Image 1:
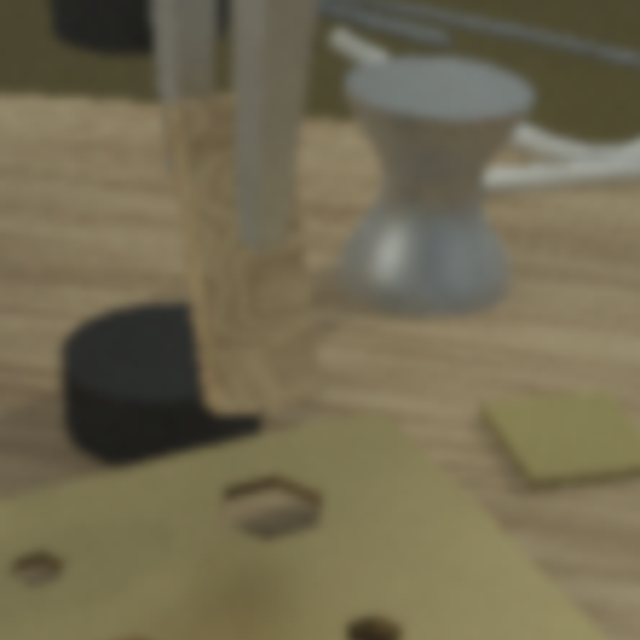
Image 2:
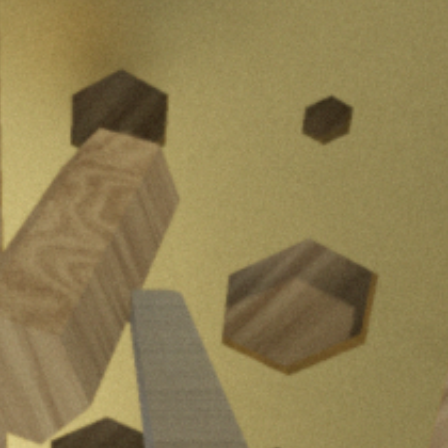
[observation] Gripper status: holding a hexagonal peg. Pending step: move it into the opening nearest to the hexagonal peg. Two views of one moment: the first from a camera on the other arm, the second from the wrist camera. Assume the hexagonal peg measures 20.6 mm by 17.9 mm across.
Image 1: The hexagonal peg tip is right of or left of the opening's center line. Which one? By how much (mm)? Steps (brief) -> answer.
Leading end at (263, 398), opening at (271, 506)
Gap along the axis ≈ 21.8 mm
Pushed straight in, it lands at (261, 504)
Its miss has a component of 9.2 px left
Scale that way ≈ 5.62 px/mm
Offset = 9.2 / 5.62 = 1.6 mm
Answer: Left, 1.6 mm
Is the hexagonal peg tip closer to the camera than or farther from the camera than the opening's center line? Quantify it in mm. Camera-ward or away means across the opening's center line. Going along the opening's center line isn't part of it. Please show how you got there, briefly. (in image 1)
Image 1: leading end at (263, 398), opening at (271, 506)
Image 2: leading end at (120, 182), opening at (119, 120)
Let g be the gap along the axis, d the offset away from image 1's camera, and s the offset to the right in image 1
s ≈ -1.6 mm
In image 1 it looks 18.3 mm out along the axis: 0.82 g + 0.57 d = 18.3
In image 2 it looks 10.3 mm out along the axis: 0.43 g - 0.54 d - 0.72 s = 10.3
Solving: g = 21.9 mm, d = 0.5 mm
Answer: Farther, 0.5 mm
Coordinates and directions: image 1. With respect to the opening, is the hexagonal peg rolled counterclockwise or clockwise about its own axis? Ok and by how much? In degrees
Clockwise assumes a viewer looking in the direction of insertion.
Counterclockwise, 23 degrees
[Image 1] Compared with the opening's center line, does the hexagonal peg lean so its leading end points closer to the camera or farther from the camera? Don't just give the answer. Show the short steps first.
If it were straight, the hexagonal peg would be seen about 59° from end-on
It's seen about 77° from end-on
Its back end leans 77 - 59 = 18° farther from the camera, so its leading end points closer to the camera
Answer: Closer
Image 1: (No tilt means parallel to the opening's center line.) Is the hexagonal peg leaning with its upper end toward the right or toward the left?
Its upper end is leaning toward the left.
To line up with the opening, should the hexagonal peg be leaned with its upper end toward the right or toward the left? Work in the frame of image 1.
Its upper end should be leaned toward the right.
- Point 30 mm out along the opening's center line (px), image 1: (274, 358)
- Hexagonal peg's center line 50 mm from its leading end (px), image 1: (225, 104)
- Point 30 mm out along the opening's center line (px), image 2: (132, 201)
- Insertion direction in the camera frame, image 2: [0.00, -0.46, 0.89]
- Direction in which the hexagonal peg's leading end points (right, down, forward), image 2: [0.33, -0.44, 0.84]
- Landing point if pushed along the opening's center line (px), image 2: (112, 126)
